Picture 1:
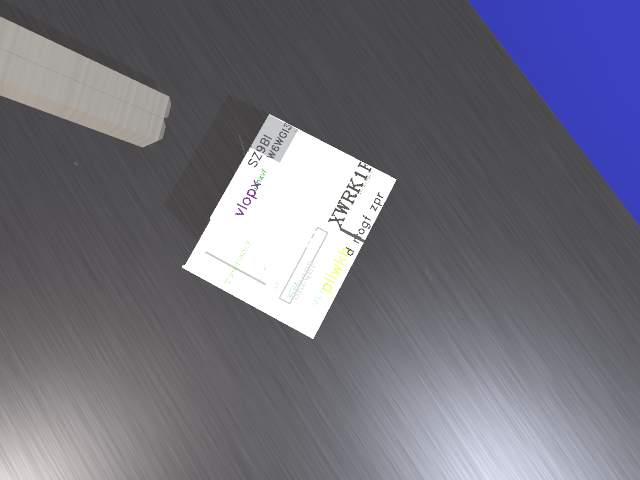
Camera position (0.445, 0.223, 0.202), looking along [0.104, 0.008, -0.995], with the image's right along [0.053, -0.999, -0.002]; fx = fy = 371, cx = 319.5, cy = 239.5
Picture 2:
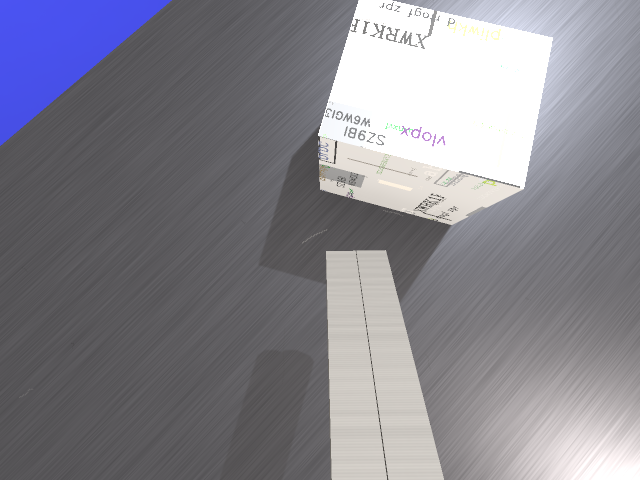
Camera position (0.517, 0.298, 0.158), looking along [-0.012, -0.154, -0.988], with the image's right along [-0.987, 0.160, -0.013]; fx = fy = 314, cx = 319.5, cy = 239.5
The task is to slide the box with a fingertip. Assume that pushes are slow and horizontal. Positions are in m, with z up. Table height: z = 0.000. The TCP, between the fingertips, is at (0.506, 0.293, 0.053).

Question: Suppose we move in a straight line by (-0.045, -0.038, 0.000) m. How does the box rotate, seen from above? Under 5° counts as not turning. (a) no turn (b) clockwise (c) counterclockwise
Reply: c

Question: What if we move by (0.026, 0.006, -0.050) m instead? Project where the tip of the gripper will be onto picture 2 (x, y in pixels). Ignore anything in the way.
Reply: (293, 297)

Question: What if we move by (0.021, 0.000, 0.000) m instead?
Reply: (293, 279)

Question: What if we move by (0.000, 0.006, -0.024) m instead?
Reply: (350, 288)
